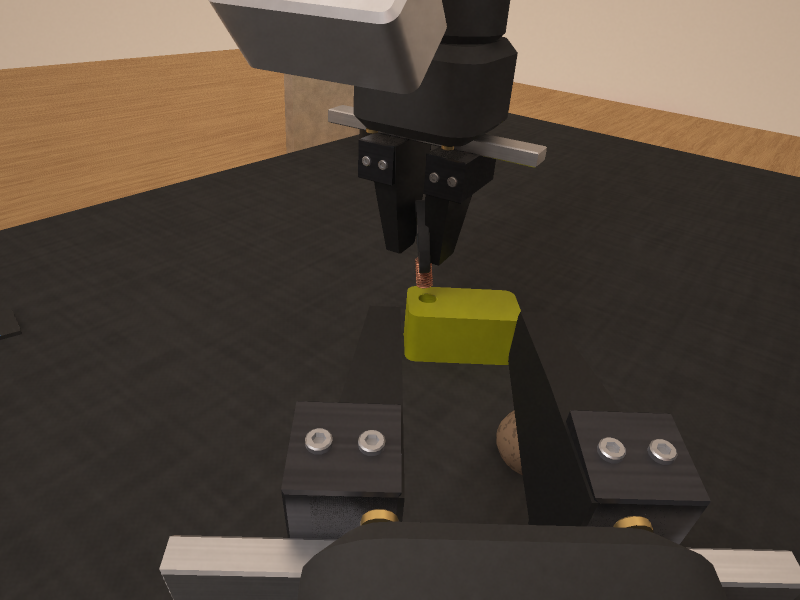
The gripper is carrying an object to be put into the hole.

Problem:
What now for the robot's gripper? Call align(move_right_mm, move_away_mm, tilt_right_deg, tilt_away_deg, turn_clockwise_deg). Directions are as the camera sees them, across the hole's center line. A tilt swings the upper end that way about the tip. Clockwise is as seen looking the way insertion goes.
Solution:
align(2.2, 2.5, 7, -3, 0)
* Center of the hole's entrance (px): (427, 298)
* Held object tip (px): (424, 285)
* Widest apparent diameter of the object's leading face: 16 px
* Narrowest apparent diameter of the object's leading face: 7 px
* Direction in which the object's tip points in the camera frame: [0.06, 0.89, 0.45]

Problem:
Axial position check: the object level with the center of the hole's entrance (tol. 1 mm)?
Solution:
No
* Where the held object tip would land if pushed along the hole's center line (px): (422, 300)
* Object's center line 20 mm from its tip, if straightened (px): (428, 247)
